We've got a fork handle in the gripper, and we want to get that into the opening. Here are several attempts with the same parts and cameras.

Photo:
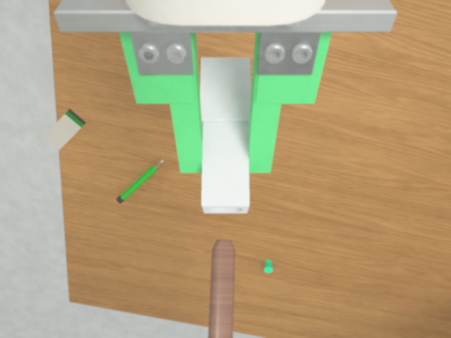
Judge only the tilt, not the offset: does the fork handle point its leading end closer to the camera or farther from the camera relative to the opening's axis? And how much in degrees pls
closer, 6°
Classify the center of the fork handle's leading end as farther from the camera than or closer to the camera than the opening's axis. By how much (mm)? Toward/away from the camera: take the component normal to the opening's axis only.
farther, 4 mm
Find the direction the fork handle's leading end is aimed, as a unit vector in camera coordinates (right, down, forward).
[0.04, -0.98, 0.22]
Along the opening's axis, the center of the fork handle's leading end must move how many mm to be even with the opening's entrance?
12 mm

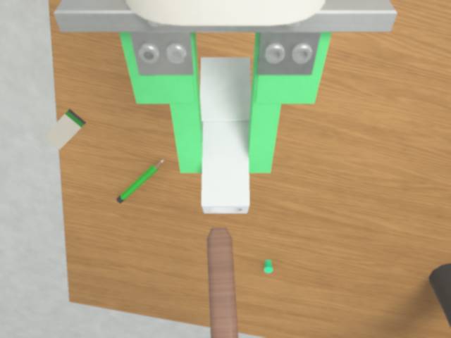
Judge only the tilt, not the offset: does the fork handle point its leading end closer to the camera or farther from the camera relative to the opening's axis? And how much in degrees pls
0°
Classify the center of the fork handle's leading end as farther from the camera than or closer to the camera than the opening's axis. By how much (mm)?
closer, 6 mm
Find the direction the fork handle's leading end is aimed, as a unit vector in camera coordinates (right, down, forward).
[-0.06, -0.95, 0.31]
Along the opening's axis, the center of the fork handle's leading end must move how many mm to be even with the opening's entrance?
8 mm

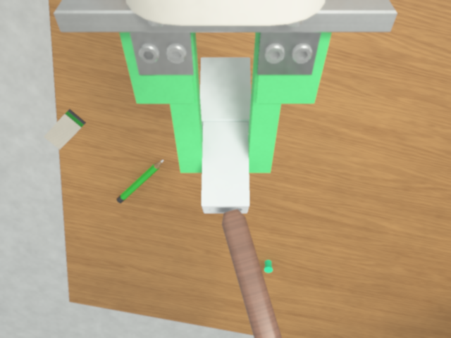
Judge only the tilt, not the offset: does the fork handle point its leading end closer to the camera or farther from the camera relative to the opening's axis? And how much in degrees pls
closer, 6°
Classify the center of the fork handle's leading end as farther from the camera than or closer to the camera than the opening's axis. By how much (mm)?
closer, 5 mm
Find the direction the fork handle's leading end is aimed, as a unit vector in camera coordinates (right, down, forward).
[-0.28, -0.94, 0.20]
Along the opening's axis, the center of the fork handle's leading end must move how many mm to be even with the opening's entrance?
1 mm

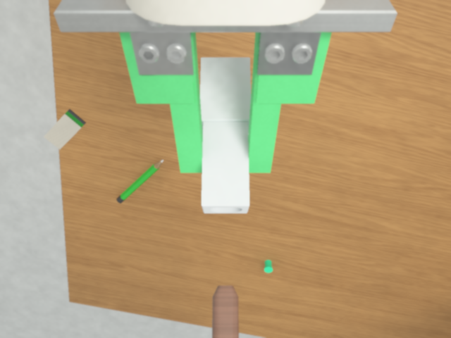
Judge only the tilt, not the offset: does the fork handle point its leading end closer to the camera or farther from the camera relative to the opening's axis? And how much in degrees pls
0°
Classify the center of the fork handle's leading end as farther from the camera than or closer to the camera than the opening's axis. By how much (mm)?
0 mm
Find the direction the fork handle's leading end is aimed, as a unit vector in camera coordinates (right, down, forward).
[0.00, -0.95, 0.31]
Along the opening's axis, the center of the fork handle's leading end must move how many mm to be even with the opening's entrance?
30 mm

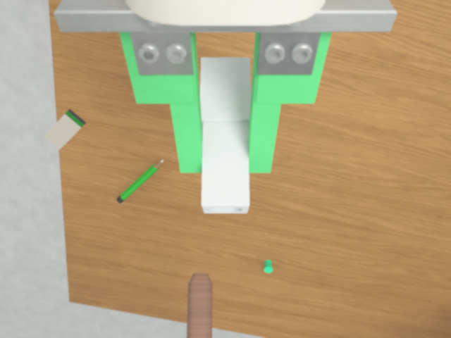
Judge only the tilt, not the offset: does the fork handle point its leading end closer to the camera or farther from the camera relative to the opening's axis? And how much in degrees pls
farther, 1°
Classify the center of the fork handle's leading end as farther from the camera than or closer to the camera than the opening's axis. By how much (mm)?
farther, 8 mm
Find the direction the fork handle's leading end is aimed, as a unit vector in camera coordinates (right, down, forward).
[0.00, -0.94, 0.33]
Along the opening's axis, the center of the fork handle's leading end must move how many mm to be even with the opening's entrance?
25 mm
